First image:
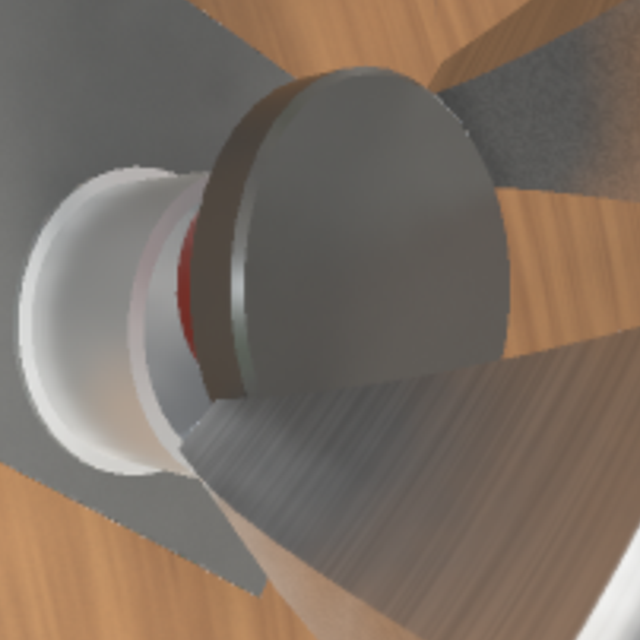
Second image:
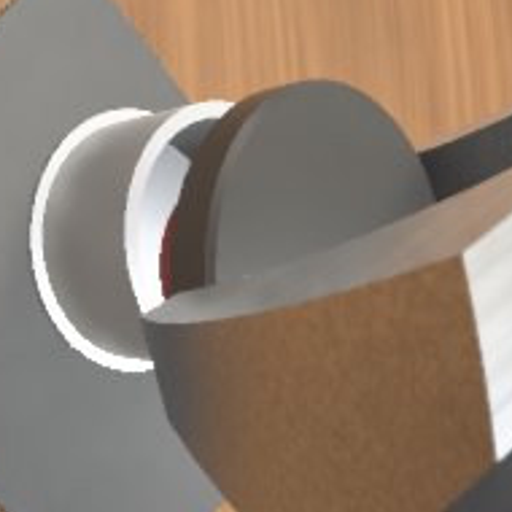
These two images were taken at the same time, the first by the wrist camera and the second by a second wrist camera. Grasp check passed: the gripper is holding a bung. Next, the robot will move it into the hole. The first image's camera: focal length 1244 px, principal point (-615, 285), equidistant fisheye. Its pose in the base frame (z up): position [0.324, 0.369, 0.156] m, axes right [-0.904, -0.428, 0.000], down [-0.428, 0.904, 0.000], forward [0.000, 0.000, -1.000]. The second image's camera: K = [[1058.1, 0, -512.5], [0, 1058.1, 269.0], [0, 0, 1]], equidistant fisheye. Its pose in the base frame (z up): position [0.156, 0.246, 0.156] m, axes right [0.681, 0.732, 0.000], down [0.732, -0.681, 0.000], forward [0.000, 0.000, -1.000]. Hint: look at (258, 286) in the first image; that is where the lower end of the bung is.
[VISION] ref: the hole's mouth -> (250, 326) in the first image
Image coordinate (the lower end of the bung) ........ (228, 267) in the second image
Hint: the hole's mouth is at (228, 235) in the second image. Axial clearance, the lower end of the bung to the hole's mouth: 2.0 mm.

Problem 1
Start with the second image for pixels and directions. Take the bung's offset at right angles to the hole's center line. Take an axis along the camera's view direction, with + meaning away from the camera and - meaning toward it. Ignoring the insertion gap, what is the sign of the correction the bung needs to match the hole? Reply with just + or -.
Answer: +
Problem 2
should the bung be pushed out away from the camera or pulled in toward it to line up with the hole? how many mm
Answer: pushed out away from the camera, 2 mm
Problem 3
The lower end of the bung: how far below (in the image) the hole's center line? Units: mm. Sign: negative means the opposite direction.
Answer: 5
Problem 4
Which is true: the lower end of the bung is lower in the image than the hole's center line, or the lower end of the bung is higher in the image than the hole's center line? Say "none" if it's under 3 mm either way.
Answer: Lower
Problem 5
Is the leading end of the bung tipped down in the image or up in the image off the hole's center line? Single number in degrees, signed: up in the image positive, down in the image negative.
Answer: 0
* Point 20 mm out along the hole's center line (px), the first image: (355, 331)
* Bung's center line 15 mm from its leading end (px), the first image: (337, 287)
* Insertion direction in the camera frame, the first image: [0.00, 0.00, 1.00]
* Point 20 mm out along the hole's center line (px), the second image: (317, 231)
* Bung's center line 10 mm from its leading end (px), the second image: (272, 267)
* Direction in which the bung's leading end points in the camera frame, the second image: [0.00, 0.00, 1.00]
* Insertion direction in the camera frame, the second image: [0.00, 0.00, 1.00]
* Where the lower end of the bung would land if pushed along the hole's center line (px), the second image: (220, 267)
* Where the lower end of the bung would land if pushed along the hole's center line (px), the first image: (248, 286)
